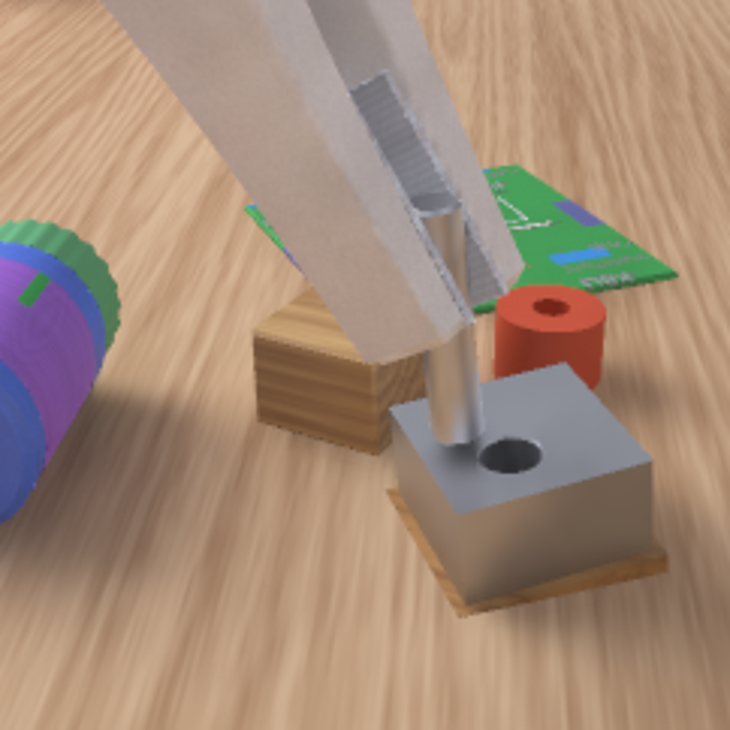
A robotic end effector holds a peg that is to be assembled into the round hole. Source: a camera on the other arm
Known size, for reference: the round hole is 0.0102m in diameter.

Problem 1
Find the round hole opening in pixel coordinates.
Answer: [510, 454]

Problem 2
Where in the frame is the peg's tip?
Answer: [458, 433]

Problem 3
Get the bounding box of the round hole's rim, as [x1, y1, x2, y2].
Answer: [479, 436, 542, 472]

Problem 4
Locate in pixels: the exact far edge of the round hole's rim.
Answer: [508, 437]

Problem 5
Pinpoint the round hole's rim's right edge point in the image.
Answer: [542, 451]

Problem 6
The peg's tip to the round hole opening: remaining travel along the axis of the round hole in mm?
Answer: 2.0 mm

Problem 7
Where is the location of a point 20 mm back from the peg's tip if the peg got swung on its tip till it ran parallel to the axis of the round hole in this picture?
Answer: [448, 326]

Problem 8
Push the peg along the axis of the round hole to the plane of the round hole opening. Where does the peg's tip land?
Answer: [459, 443]

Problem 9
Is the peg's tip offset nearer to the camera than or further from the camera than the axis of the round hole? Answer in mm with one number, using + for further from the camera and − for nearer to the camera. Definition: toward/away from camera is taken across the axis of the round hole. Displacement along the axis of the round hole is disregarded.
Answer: 4.2

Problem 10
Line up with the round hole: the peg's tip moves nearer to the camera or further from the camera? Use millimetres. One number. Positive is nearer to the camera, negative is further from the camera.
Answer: 4.2

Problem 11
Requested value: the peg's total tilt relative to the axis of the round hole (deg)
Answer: 2
